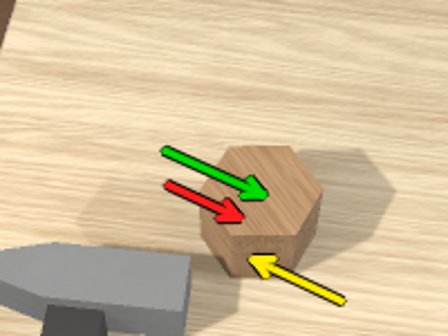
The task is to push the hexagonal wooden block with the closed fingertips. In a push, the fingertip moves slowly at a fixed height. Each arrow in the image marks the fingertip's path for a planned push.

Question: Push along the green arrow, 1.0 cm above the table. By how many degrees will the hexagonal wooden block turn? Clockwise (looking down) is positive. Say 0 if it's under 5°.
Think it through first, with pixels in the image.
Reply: The push goes from (165, 150) to (262, 194).
In the image, it goes mostly right.
The center of mass is at (259, 212). Projected to the push's height, it's at (258, 224).
The push's line passes above the center of mass.
Pushing right, above the center of mass, turns it clockwise.
Answer: 33
